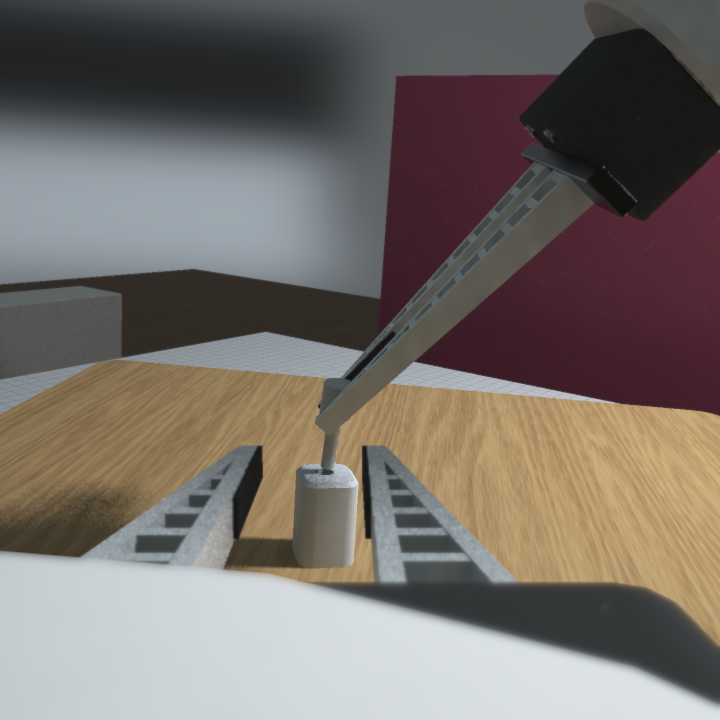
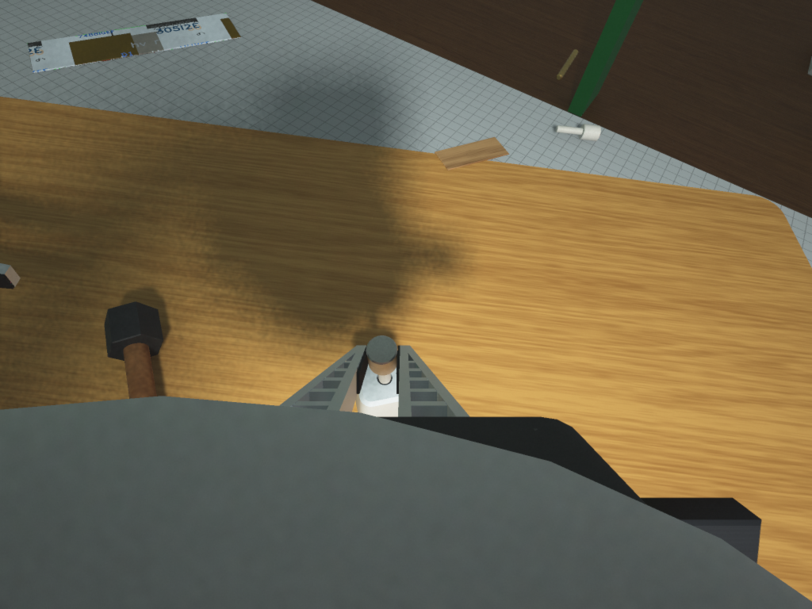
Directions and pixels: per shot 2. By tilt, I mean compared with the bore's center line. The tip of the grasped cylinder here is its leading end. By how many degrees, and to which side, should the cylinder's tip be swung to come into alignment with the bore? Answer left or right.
4 degrees, left

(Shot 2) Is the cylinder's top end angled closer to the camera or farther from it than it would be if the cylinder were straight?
It's angled closer to the camera.

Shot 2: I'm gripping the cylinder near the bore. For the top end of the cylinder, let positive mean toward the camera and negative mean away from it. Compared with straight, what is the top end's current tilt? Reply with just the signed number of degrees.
5

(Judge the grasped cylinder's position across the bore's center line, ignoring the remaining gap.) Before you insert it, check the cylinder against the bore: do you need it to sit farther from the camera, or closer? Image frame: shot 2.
Farther

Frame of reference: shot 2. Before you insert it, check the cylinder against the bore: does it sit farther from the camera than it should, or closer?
Closer
